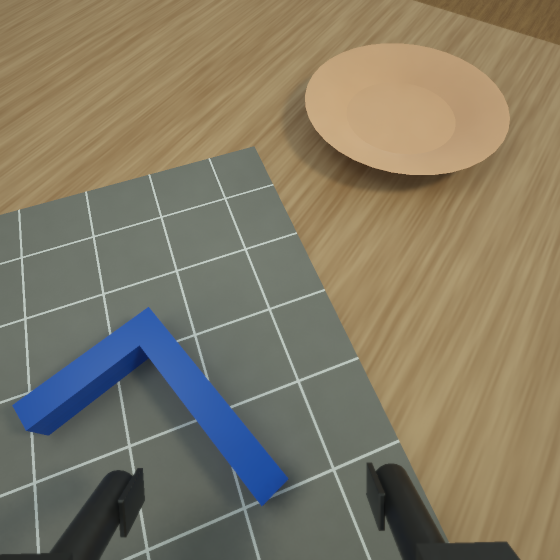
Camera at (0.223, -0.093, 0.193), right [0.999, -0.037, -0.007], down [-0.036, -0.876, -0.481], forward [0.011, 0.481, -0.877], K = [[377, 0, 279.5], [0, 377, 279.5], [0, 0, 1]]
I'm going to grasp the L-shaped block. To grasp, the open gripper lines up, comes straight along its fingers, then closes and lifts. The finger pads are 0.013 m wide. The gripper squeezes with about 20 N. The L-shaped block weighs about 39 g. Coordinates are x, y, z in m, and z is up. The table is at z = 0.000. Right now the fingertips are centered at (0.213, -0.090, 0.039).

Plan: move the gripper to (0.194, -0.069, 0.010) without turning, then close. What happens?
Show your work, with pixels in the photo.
Open fingertips: (128, 432) and (304, 428)
Their height above the table: 0.010 m
Way in: clear.
The fingers overlap it by 0.015 m from their tips.
Width at the pads: 0.030 m
Once gripped, the pads press on it head-on.
Weight: about 39 g
Center of mass: (160, 391)
The pads can hold that.
Answer: It's held firmly, and lifts cleanly.
